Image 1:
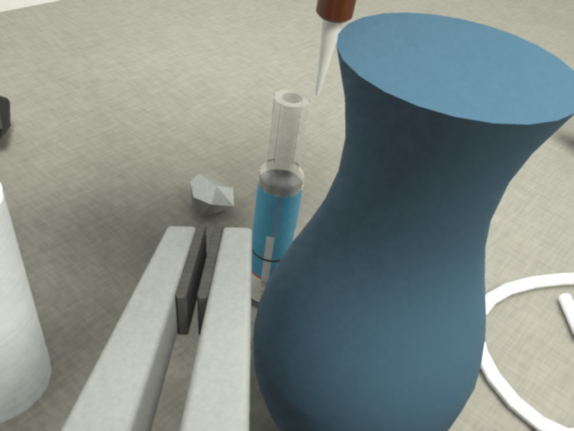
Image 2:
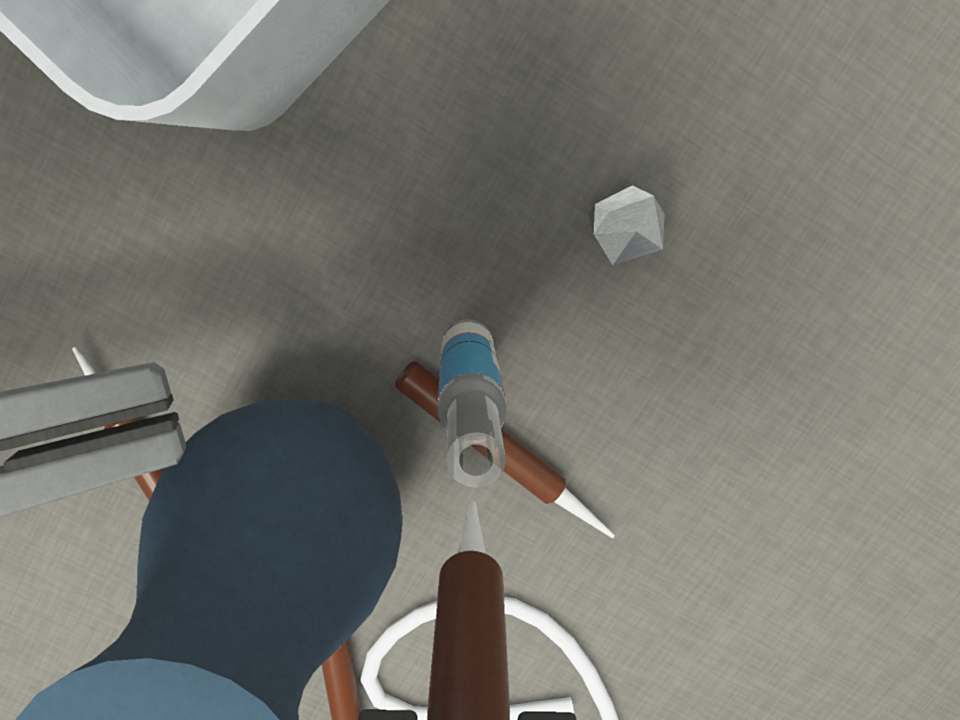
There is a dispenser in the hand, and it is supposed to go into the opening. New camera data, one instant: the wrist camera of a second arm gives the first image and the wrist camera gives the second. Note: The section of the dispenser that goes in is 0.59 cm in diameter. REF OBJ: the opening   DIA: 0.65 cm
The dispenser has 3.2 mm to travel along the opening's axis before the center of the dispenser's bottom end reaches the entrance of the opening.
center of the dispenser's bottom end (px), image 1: (317, 94)
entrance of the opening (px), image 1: (292, 97)
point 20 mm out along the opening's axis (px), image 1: (300, 35)
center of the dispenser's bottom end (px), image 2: (472, 503)
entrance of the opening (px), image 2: (476, 460)
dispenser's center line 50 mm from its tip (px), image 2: (469, 687)
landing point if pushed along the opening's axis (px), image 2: (472, 496)
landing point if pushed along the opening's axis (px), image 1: (315, 103)
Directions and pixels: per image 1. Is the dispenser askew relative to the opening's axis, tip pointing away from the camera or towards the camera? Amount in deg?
away, 2°
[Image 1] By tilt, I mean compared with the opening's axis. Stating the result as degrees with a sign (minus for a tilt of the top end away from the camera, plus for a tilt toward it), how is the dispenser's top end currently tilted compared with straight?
+2°
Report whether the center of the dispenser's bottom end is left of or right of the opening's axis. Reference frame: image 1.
right
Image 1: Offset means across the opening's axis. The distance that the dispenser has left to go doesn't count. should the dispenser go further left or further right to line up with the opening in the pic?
further left
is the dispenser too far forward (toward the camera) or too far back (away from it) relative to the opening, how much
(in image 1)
too far forward, 1 mm
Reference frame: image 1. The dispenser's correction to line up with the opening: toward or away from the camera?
Away
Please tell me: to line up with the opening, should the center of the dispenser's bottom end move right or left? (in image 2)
right
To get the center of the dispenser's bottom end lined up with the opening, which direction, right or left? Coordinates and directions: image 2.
right
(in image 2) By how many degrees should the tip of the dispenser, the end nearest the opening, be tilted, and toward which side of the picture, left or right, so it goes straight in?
2° to the left
